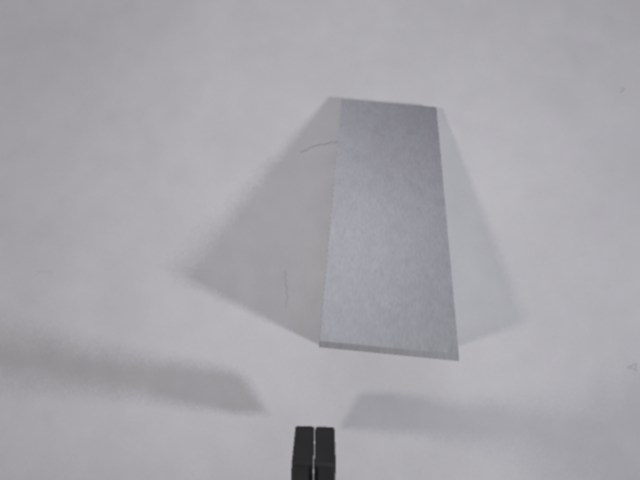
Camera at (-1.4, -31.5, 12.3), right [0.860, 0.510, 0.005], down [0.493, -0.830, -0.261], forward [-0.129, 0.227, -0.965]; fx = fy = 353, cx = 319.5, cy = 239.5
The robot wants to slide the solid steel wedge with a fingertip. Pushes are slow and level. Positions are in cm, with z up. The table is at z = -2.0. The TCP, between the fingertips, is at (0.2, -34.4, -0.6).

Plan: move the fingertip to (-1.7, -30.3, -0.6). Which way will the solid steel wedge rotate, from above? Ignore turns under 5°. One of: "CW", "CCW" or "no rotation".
CW
